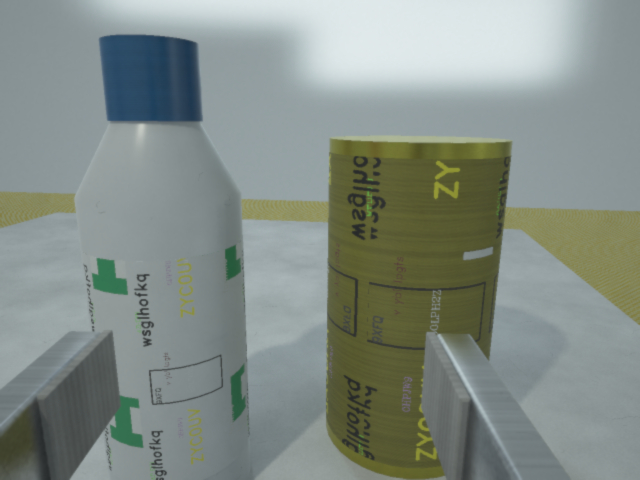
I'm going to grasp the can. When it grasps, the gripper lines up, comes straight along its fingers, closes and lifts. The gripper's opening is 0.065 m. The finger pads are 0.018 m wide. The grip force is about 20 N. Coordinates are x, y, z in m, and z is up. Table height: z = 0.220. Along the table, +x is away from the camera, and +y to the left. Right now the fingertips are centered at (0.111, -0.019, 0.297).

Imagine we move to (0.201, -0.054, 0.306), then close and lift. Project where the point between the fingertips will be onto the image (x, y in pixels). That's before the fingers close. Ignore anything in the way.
(381, 231)

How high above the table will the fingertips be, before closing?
0.086 m

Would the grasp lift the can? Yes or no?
No

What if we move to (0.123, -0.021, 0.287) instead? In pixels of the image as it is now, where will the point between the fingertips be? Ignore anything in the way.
(284, 378)

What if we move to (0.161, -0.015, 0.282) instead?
(273, 331)

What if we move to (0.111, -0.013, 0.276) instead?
(244, 453)
